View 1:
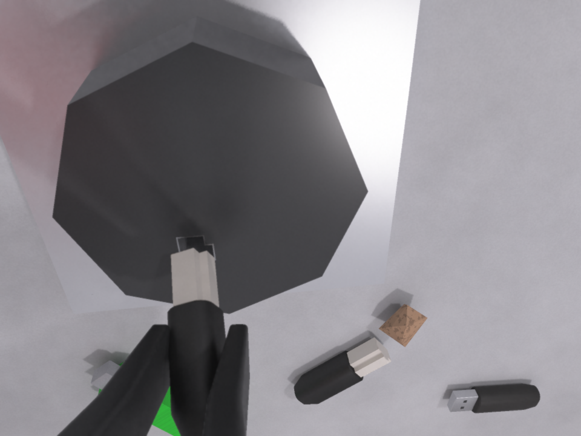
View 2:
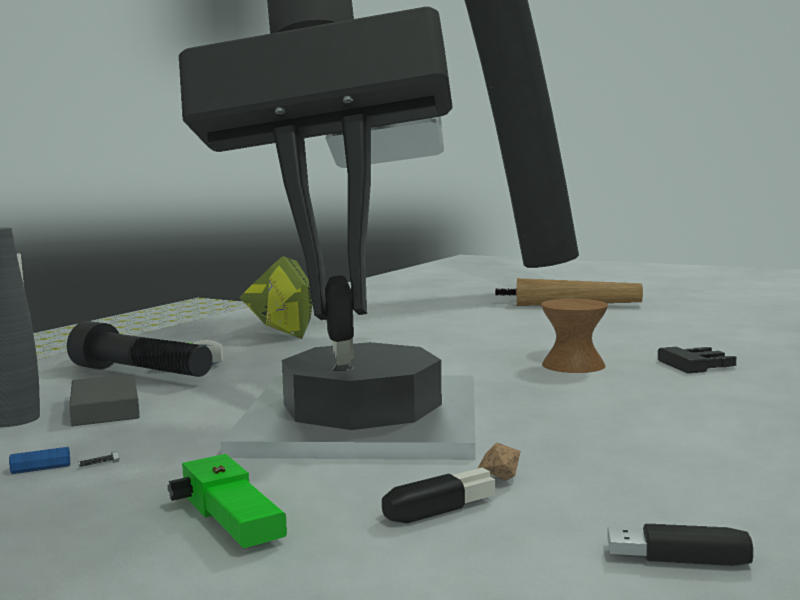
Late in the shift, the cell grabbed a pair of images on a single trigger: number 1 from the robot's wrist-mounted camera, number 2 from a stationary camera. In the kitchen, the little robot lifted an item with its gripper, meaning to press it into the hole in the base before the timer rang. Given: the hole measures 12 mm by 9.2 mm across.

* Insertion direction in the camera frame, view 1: [-0.11, -0.58, 0.81]
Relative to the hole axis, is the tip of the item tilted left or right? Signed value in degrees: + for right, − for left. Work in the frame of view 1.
-7
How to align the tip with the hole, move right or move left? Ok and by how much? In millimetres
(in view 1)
Right, 0.2 mm
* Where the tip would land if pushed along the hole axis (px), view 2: [342, 366]
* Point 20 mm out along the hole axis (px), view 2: [339, 328]
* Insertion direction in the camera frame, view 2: [0.02, 0.99, 0.17]
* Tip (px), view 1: [192, 259]
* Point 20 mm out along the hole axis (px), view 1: [189, 304]
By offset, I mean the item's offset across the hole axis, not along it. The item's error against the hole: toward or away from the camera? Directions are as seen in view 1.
Toward
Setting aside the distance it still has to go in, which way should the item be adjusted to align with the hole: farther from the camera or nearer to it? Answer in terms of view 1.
Farther
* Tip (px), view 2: [341, 358]
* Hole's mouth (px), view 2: [341, 367]
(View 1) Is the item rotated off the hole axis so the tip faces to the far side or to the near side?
Near side
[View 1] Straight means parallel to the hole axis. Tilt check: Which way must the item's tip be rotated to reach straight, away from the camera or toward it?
The tip must be rotated 23° away from the camera.
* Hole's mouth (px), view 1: [193, 253]
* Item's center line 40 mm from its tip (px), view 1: [202, 412]
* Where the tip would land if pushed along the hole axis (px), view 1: [193, 249]
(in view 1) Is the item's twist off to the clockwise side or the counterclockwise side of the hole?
counterclockwise
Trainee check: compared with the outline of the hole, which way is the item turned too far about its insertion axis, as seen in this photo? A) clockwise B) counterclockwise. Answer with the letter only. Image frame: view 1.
B
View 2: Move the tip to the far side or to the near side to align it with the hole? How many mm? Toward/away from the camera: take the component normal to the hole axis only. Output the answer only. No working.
Near side, 1.7 mm
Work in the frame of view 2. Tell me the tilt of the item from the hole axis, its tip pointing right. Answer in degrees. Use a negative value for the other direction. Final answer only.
1
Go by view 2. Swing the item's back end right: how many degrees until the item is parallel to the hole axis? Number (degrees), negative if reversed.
1
